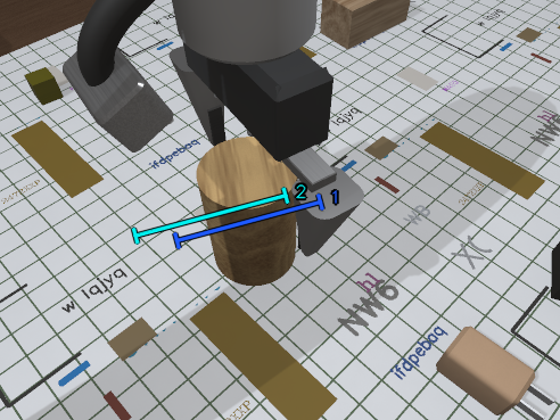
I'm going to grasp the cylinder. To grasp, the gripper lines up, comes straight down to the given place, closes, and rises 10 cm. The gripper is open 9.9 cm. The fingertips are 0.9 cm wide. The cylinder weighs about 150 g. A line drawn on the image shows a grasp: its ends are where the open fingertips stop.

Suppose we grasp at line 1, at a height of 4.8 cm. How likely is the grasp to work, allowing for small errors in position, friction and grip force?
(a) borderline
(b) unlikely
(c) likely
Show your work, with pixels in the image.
Open fingertips: (177, 240) and (320, 202)
Way in: clear.
The fingers overlap it by 3.6 cm from their tips.
Width at the pads: 5.9 cm
Once gripped, the pads press on it about 5° from head-on.
Weight: about 150 g
Center of mass: (251, 215), 0.9 cm horizontally from the middle of where it's gripped
The pads can hold that.
Answer: c
